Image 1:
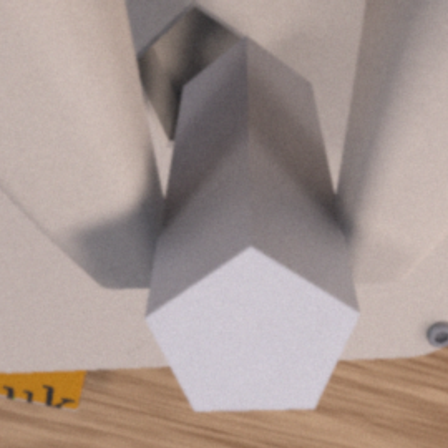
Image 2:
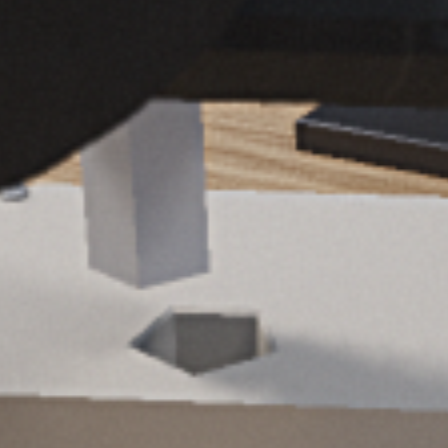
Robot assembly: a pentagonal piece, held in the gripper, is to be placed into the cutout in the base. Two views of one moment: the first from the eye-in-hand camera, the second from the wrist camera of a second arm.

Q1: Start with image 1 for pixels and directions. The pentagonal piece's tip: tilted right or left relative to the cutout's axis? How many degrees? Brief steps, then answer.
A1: Tip at (247, 105)
50 mm back along its center line: (252, 332)
If it were straight, that would be at (241, 331)
The difference has a component of 11.5 px right
At about 12.46 px/mm, that's 11.5 / 12.46 = 0.9 mm
Its tail end leans asin(0.9 / 50) = 1° that way, so its tip points left
Answer: 1 degree left
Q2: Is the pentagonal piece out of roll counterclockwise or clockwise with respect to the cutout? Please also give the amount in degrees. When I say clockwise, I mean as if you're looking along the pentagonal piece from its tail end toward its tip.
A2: 2 degrees clockwise
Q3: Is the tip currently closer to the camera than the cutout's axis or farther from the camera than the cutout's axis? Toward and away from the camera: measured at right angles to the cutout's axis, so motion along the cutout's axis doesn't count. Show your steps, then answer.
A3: Image 1: tip at (247, 105), cutout at (201, 84)
Image 2: tip at (153, 261), cutout at (206, 336)
Let g be the gap along the axis, d the offset away from image 1's camera, and s the offset to the right in image 1
s ≈ 6.5 mm
In image 1 it looks 1.3 mm out along the axis: 0.32 g + 0.94 d - 0.08 s = 1.3
In image 2 it looks 10.4 mm out along the axis: 0.88 g + 0.45 d + 0.16 s = 10.4
Solving: g = 11.7 mm, d = -2.0 mm
Answer: Closer
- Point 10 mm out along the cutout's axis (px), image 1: (197, 110)
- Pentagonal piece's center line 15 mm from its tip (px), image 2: (147, 159)
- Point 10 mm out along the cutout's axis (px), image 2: (204, 271)
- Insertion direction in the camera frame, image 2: [-0.01, 0.93, 0.36]
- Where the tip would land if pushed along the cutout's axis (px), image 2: (156, 337)
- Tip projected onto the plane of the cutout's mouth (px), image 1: (248, 76)
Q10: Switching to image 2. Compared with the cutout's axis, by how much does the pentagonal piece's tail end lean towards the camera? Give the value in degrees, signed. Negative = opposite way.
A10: 0
